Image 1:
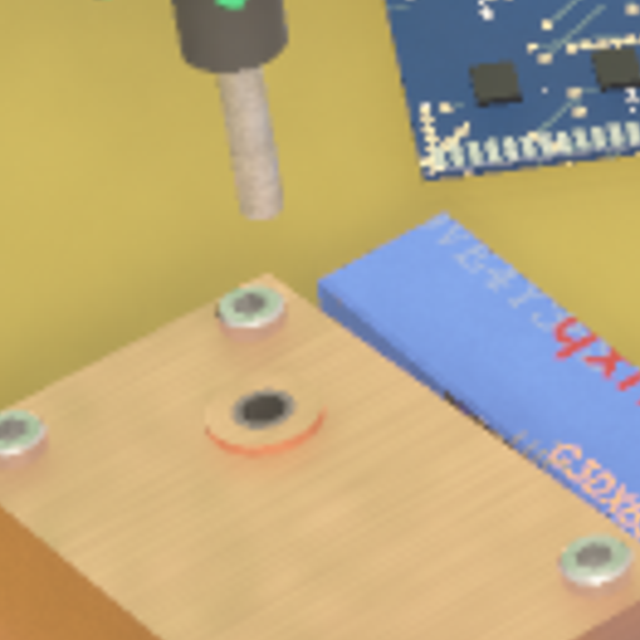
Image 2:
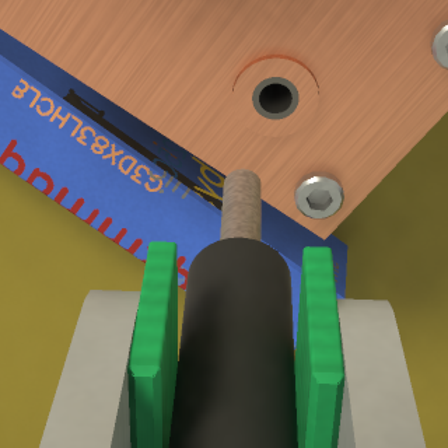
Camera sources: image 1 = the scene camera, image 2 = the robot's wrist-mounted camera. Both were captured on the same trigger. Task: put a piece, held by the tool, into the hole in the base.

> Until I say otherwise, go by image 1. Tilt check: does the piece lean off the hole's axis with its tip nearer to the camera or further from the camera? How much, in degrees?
0°
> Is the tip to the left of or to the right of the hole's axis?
Right
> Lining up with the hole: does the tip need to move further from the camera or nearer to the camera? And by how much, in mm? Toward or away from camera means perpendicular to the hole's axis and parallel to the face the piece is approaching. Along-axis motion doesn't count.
Further, 2.7 mm
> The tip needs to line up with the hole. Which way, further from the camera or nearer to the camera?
Further
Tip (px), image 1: [263, 211]
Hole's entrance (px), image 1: [263, 409]
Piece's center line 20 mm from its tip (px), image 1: [231, 24]
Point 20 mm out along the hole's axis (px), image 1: [232, 233]
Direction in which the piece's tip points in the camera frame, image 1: [0.08, 0.83, 0.55]
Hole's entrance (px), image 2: [275, 98]
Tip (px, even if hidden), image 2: [242, 182]
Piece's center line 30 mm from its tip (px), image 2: [236, 366]
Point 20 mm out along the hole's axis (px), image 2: [277, 176]
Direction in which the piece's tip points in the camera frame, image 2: [0.05, -0.53, 0.85]
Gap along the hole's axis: 23.5 mm
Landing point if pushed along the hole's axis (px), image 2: [245, 89]
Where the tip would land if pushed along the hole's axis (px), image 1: [298, 420]
